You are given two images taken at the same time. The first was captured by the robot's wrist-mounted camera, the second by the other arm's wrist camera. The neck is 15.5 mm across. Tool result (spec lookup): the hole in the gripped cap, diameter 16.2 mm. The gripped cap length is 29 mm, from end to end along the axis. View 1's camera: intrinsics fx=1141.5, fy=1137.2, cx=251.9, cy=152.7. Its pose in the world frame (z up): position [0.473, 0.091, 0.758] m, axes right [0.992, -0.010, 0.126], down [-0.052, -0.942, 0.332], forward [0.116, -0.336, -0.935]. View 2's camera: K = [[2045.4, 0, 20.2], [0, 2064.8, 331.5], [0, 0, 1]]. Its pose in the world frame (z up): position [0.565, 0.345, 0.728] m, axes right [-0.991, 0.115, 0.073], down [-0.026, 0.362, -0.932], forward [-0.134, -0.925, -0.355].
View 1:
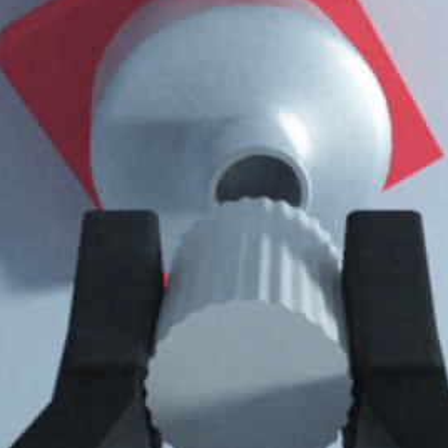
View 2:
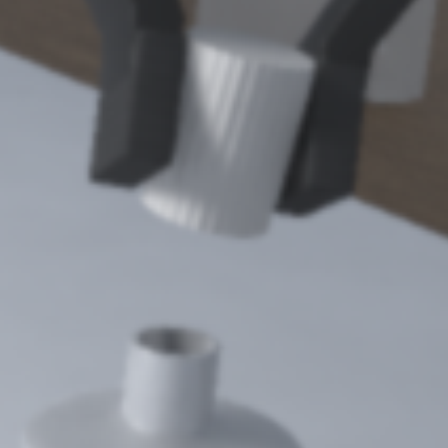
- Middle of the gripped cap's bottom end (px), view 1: [256, 276]
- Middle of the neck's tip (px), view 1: [258, 195]
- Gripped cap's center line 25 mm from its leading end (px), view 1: [249, 375]
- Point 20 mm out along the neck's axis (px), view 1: [279, 252]
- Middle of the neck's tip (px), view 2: [175, 341]
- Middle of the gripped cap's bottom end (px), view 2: [205, 213]
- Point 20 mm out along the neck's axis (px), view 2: [187, 227]
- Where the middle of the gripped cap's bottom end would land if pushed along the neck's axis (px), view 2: [191, 336]
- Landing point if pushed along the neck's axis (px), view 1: [236, 211]
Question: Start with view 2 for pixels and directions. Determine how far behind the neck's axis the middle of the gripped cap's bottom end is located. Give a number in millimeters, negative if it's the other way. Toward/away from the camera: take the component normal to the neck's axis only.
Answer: 3
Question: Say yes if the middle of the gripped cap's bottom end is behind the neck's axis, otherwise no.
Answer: Yes
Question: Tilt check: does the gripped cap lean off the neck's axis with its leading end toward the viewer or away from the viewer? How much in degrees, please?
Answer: Toward, 1°
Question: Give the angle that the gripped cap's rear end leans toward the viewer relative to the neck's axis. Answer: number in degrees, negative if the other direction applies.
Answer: -1
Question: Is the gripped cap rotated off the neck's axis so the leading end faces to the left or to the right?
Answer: Left
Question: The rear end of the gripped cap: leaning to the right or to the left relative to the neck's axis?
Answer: Right
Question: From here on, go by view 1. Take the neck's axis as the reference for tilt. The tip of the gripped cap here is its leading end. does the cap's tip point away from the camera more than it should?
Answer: yes
